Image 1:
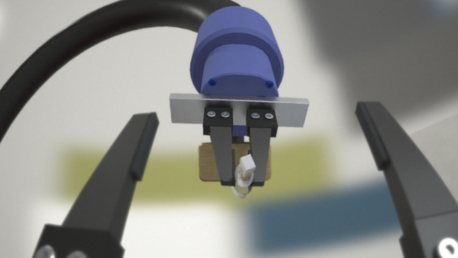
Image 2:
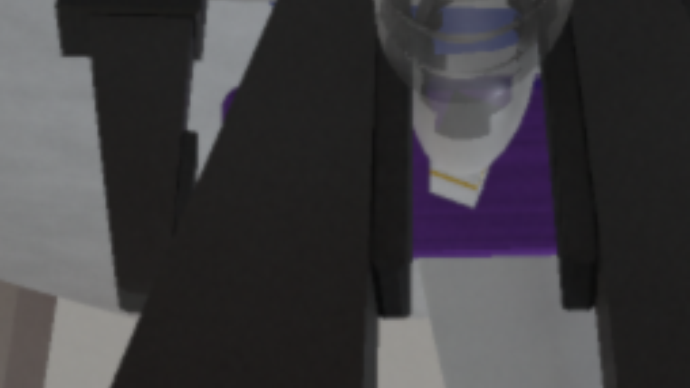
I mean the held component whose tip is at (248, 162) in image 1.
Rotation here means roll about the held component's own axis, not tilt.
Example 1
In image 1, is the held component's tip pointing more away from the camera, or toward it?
toward
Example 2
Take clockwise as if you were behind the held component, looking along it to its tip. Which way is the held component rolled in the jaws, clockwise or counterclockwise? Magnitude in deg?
clockwise, 23 degrees
